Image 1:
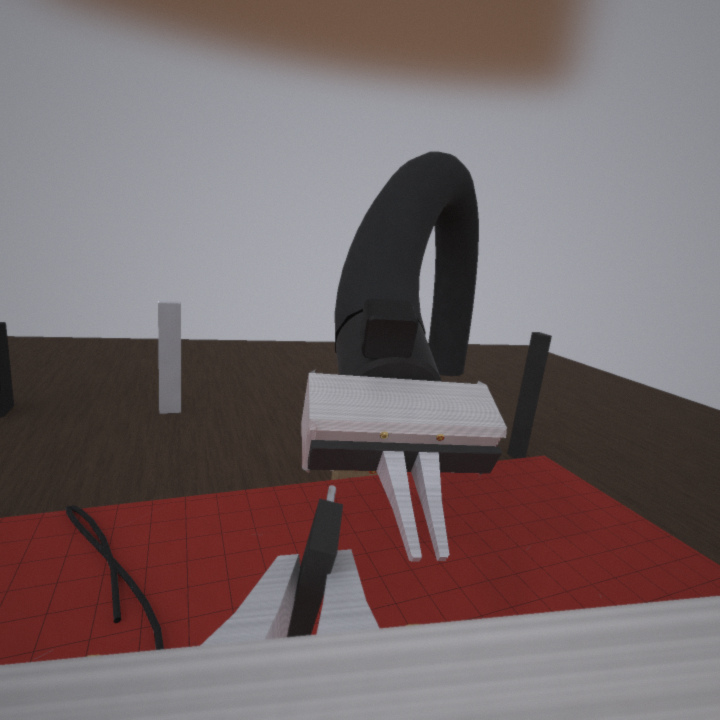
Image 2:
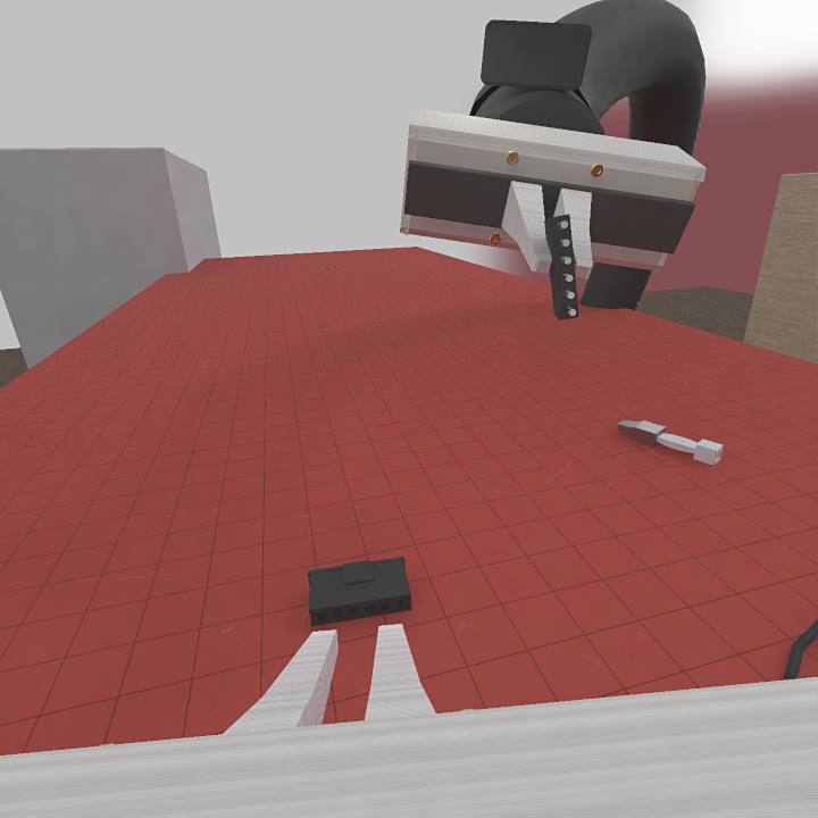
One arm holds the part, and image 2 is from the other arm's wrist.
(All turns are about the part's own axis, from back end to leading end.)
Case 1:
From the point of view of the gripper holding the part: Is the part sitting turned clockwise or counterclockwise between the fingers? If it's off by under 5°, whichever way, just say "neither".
Clockwise
